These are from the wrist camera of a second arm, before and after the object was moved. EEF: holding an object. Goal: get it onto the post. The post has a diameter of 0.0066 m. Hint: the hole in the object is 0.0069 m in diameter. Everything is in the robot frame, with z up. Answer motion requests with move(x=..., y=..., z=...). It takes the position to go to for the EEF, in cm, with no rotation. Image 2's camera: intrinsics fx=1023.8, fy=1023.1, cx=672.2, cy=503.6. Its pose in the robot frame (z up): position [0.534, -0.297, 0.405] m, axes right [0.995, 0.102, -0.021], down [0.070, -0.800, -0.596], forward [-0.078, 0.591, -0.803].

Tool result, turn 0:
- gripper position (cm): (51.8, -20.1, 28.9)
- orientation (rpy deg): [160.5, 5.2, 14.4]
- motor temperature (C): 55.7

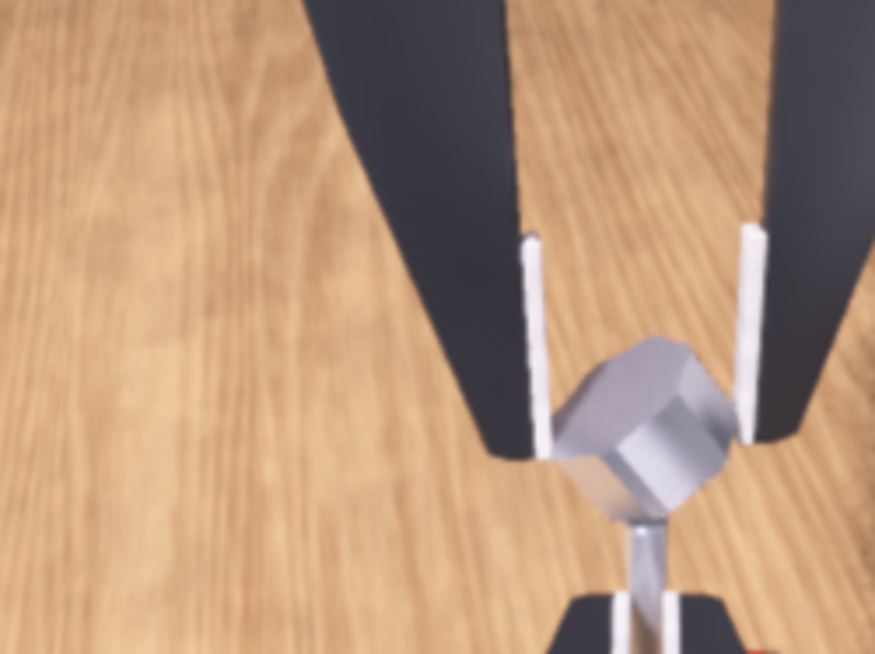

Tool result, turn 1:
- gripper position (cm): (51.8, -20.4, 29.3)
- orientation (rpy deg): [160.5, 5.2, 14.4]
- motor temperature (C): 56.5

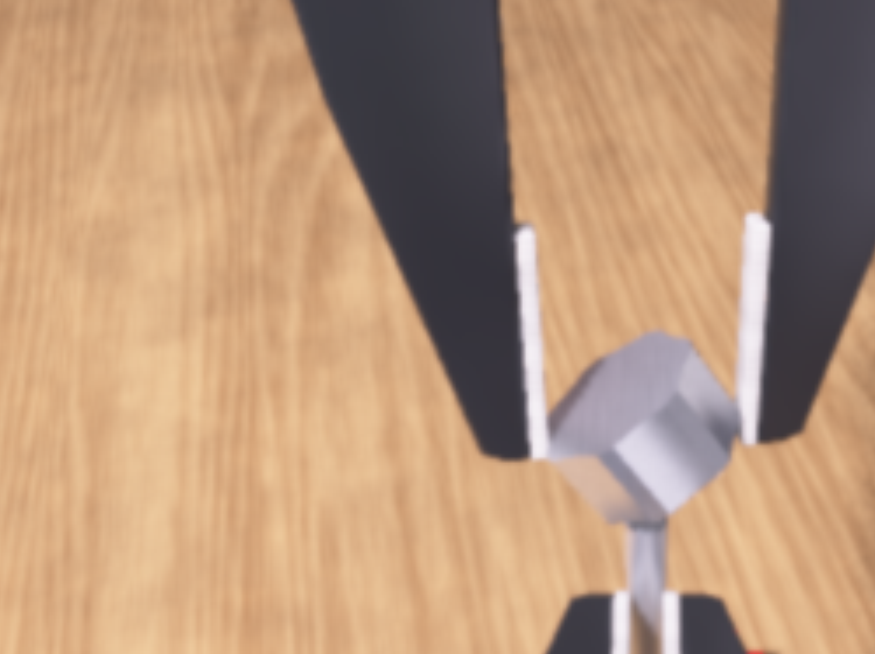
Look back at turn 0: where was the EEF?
(51.8, -20.1, 28.9)
